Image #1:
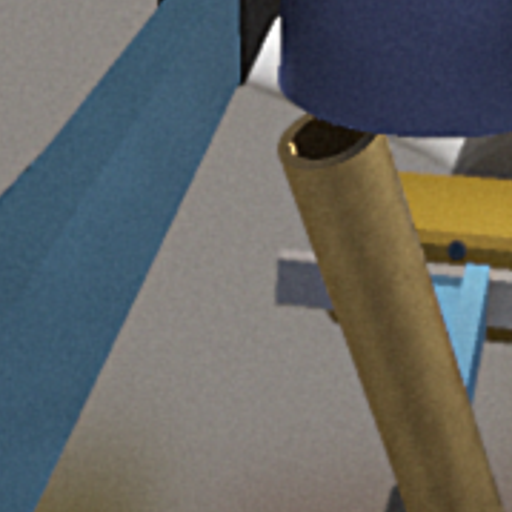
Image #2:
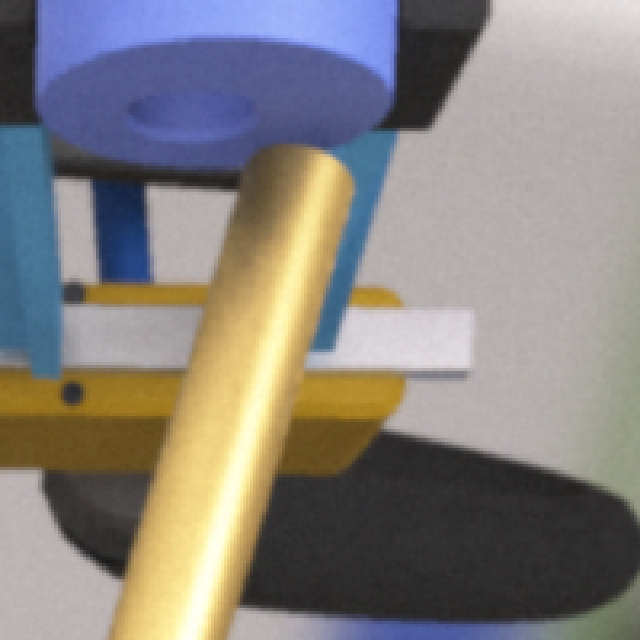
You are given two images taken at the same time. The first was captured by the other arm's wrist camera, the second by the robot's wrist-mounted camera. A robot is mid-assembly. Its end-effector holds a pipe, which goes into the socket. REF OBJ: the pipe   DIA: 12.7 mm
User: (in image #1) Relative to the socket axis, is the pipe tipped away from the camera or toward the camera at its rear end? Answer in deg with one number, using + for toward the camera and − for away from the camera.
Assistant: -13

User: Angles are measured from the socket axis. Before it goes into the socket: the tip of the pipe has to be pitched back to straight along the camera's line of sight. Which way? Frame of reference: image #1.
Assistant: Away from the lens

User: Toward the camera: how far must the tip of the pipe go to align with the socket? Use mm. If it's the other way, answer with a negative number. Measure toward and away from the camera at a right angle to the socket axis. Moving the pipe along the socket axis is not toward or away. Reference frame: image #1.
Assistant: -6.5
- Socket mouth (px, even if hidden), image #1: (443, 85)
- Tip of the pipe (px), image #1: (329, 134)
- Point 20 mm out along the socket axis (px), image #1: (436, 236)
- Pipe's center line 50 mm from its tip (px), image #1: (430, 433)
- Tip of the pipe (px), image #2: (298, 180)
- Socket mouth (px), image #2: (191, 117)
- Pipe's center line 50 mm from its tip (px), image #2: (180, 593)
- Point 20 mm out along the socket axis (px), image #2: (187, 311)
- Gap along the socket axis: 4.0 mm
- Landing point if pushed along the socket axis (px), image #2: (300, 143)
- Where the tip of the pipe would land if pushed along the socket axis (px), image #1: (330, 102)
